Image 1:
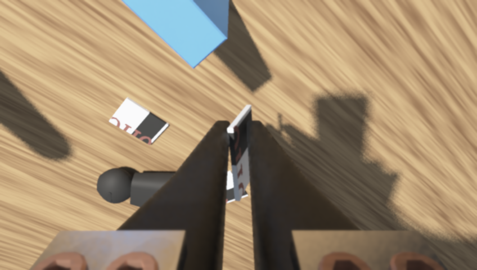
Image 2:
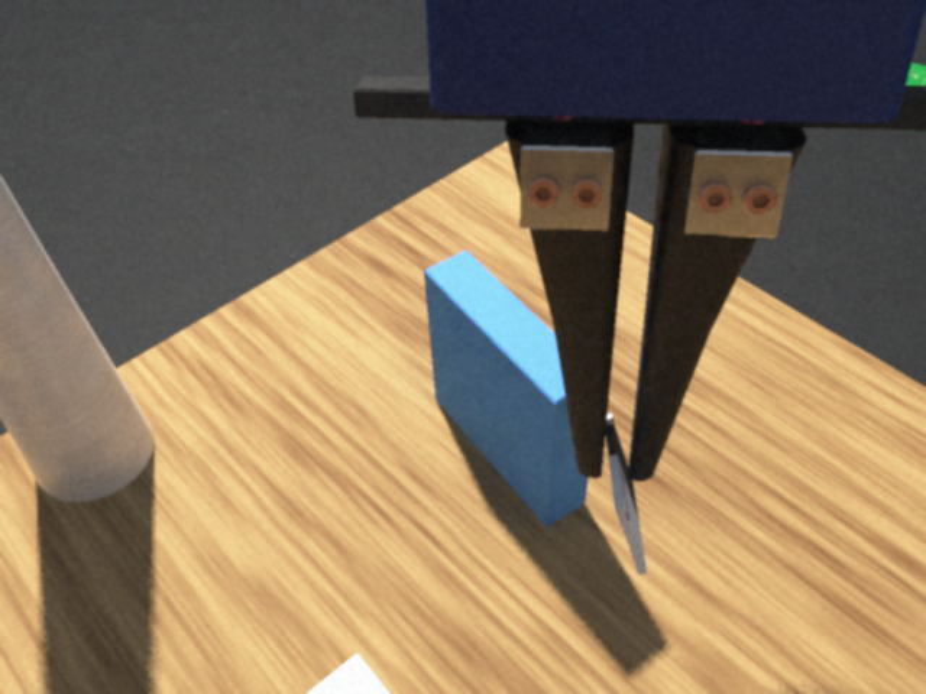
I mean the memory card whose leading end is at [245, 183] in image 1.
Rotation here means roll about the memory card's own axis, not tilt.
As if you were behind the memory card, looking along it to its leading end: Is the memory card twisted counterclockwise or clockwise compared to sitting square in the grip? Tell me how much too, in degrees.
clockwise, 18°
